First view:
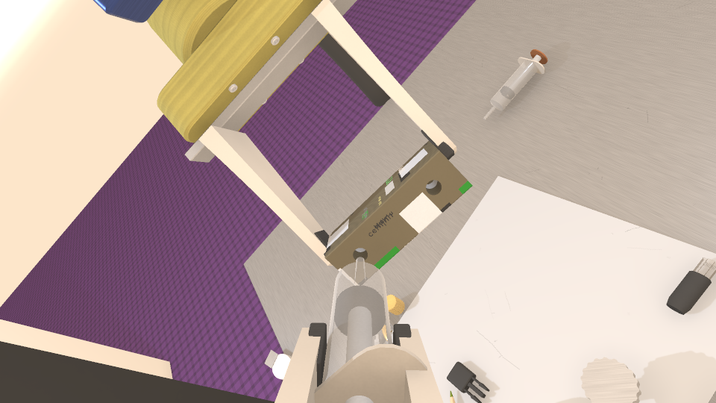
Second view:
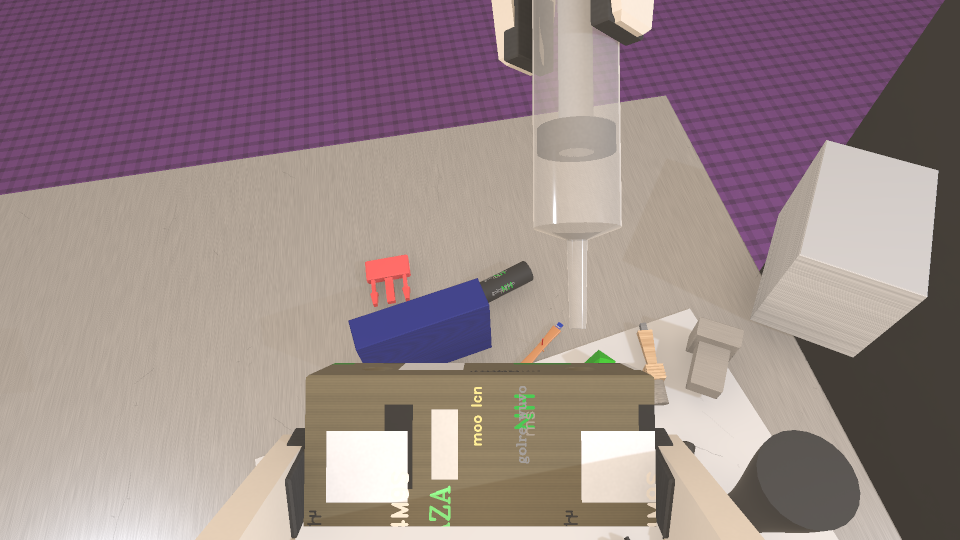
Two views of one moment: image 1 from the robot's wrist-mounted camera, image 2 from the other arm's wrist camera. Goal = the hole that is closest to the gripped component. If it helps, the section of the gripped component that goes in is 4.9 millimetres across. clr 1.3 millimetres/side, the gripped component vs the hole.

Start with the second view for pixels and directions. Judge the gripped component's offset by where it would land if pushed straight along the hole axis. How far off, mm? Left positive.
0.7 mm
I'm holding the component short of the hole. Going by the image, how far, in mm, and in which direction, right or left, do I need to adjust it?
0.7 mm, right
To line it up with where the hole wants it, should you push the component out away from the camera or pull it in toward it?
Push out
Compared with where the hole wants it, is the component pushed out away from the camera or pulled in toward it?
Pulled in
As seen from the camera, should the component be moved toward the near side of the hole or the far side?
far
